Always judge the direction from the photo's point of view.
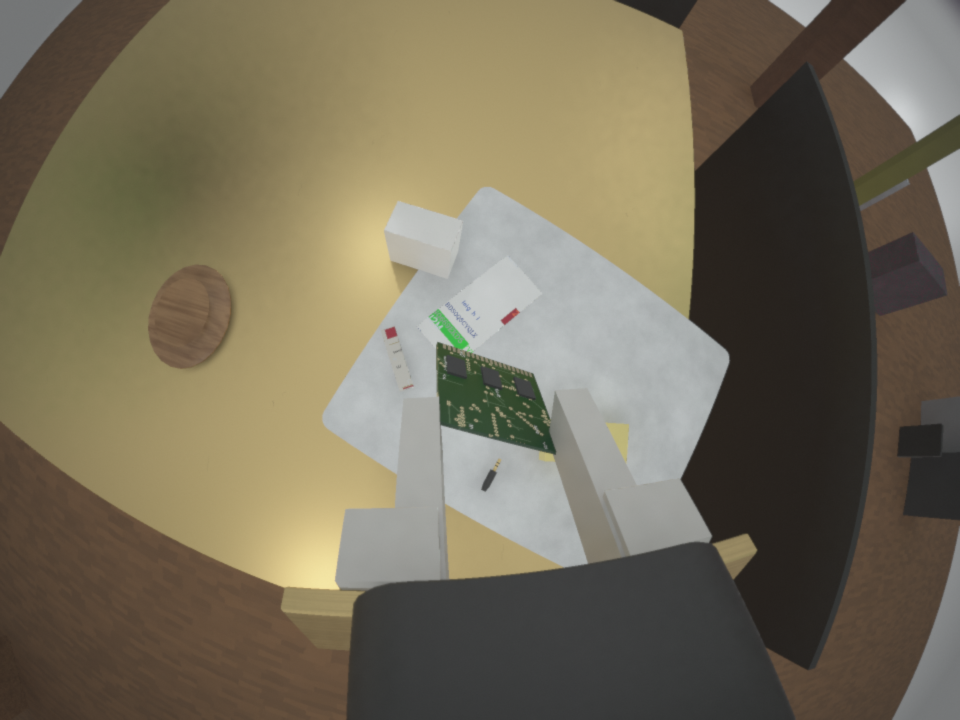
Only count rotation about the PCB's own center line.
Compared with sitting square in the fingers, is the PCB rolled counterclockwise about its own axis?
no
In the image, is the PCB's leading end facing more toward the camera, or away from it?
away
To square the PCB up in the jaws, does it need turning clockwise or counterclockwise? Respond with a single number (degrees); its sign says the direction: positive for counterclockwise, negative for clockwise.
+24
